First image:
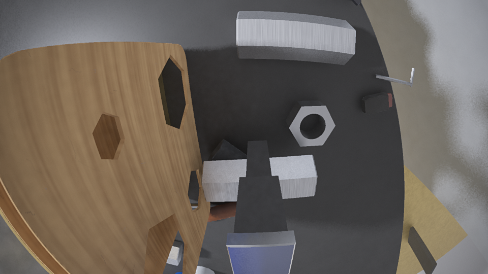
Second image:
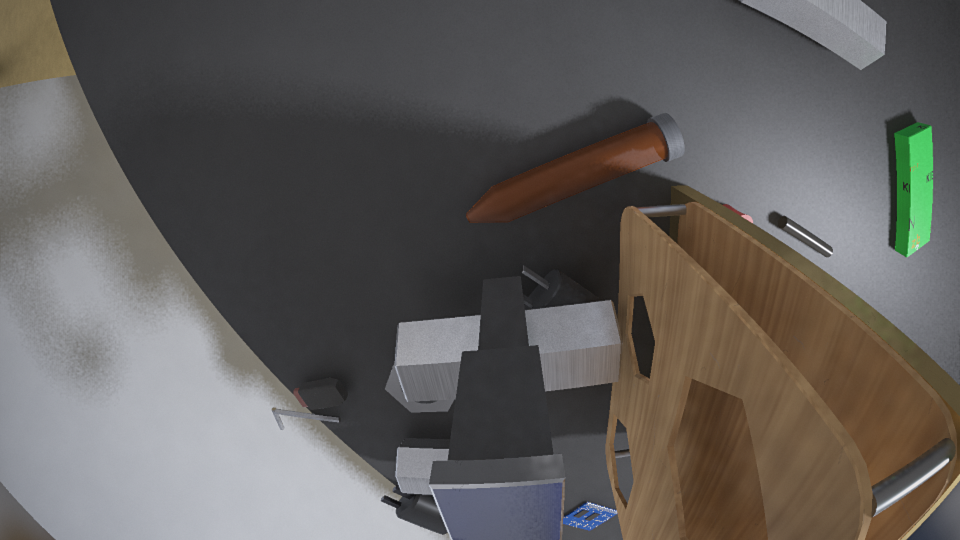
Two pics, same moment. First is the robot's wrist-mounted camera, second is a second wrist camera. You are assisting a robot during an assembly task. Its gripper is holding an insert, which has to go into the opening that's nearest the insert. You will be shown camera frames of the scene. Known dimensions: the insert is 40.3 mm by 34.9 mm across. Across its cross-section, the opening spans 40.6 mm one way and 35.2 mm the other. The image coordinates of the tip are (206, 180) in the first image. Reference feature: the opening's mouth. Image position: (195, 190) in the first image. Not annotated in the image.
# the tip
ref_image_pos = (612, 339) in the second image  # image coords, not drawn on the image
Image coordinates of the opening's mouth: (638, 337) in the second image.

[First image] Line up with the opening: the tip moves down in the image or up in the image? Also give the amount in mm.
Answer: Down, 9.0 mm

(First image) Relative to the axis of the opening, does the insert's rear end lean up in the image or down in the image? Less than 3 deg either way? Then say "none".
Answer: none

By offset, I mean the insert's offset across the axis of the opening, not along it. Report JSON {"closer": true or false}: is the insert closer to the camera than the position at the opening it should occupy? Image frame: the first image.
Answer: {"closer": false}

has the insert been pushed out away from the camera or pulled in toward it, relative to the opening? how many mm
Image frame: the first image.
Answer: pushed out away from the camera, 3.4 mm
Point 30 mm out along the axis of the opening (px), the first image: (229, 190)
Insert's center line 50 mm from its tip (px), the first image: (263, 178)
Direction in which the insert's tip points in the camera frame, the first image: [-1.00, 0.06, 0.07]
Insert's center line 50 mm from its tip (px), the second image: (501, 352)
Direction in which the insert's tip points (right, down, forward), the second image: [0.99, -0.11, -0.09]
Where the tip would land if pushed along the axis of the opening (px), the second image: (632, 336)
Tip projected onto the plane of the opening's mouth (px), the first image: (196, 180)

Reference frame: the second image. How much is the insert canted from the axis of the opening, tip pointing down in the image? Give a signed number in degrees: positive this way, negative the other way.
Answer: -1
